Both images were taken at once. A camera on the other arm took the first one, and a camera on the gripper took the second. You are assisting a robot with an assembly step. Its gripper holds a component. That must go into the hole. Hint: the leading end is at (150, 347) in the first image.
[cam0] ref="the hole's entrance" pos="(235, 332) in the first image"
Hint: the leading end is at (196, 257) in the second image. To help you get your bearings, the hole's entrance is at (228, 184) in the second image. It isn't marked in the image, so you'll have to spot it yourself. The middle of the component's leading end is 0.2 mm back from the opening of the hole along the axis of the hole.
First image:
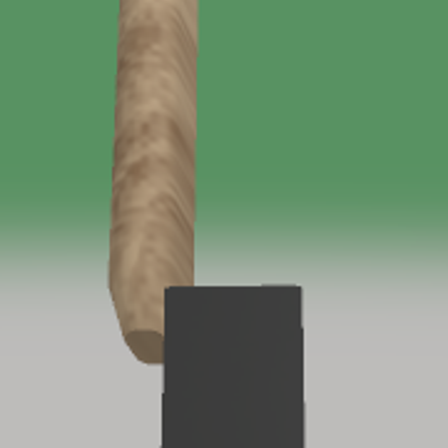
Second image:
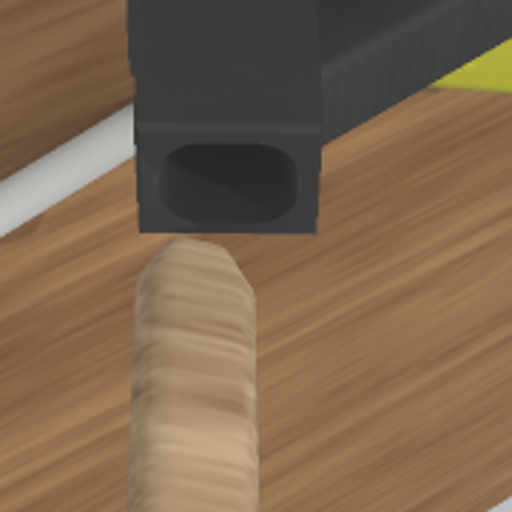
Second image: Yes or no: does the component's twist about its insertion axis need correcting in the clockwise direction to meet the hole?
No
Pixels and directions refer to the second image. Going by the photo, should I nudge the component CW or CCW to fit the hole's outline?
Nudge it 16° CCW.
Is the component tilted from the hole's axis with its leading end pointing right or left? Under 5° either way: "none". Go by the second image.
none
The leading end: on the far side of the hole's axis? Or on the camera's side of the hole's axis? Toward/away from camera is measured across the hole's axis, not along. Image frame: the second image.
far side
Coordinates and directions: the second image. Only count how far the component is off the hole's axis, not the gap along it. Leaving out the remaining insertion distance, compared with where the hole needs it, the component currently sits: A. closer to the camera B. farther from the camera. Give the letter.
B
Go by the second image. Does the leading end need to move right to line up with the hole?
yes
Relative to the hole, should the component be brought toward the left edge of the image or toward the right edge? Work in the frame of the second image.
It should be brought toward the right edge.
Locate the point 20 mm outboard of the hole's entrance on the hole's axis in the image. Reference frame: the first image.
(236, 100)
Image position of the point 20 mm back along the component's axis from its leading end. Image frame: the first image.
(156, 119)
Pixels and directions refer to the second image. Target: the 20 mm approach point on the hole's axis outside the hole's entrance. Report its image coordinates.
(229, 390)
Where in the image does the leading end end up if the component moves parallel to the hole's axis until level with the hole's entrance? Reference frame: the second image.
(196, 255)
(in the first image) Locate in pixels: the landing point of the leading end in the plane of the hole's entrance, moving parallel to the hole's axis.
(149, 349)
